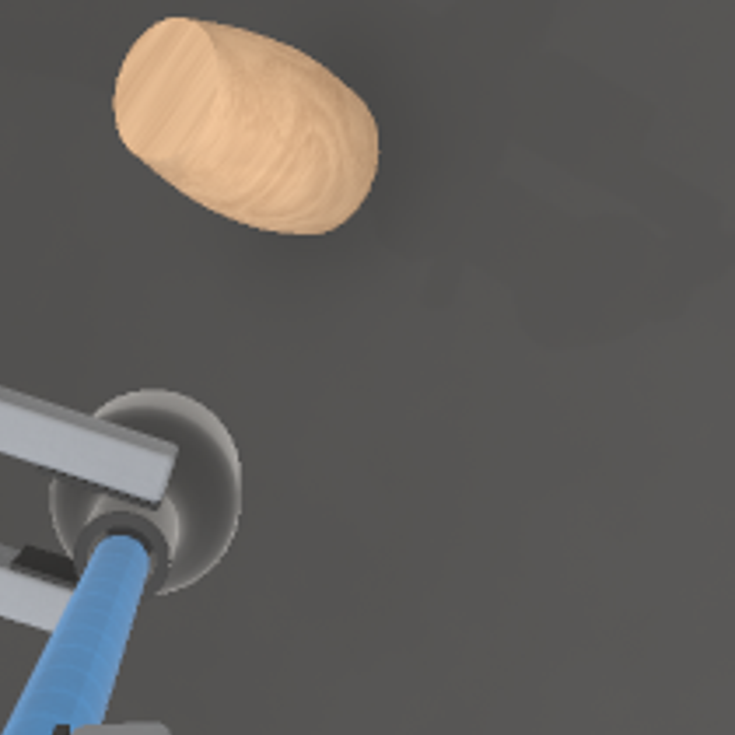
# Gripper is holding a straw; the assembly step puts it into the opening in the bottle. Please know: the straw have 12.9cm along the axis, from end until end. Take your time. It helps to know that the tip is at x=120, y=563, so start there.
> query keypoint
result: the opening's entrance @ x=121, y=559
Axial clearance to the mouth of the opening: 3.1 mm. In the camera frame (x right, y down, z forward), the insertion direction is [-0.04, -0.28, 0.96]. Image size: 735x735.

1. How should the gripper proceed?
It's lined up and straight, so slide it straight in.
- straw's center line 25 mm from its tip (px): x=105, y=599
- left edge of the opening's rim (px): x=88, y=560
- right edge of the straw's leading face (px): x=148, y=563
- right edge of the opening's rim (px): x=155, y=559
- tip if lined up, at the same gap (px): x=120, y=563
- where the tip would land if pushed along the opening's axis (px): x=121, y=559
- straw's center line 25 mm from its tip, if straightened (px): x=105, y=599
